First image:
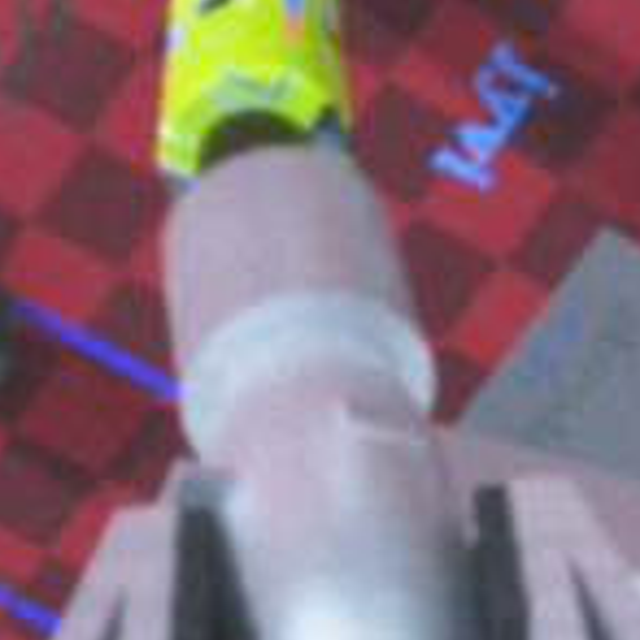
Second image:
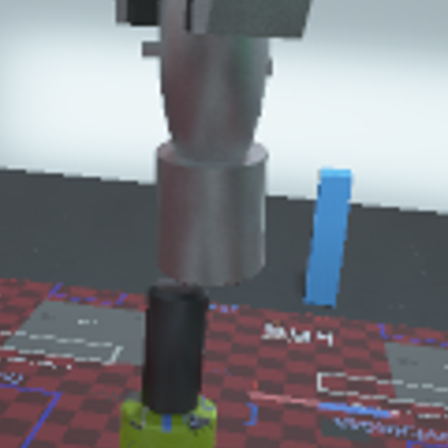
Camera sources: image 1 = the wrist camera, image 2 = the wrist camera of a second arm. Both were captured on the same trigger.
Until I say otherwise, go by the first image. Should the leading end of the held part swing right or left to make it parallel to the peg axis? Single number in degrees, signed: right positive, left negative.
6

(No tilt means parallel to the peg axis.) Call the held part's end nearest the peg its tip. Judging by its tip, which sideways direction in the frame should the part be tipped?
Right

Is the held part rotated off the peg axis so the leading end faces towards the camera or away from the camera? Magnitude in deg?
7° towards

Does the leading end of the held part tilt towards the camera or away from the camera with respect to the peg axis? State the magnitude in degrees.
7° towards

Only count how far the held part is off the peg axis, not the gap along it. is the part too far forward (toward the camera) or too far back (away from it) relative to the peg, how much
too far forward, 4.9 mm

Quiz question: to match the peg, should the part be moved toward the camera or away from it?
Away from it

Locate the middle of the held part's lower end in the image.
[277, 242]

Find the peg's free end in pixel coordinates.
[255, 271]

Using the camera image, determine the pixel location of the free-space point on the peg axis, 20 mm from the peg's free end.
[255, 384]

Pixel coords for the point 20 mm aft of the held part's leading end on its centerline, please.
[305, 383]

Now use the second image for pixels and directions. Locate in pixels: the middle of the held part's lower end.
[209, 263]

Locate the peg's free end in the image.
[179, 285]

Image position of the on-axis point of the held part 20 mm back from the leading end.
[211, 159]

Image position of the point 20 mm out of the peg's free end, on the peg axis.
[187, 178]

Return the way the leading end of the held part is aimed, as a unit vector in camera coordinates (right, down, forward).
[0.01, 0.90, 0.45]

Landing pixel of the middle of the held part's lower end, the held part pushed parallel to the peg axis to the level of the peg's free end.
[207, 286]

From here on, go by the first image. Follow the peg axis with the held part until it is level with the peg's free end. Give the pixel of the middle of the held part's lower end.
[276, 220]

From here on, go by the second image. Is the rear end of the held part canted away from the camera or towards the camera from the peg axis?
Towards

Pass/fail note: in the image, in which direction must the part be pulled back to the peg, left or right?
Left
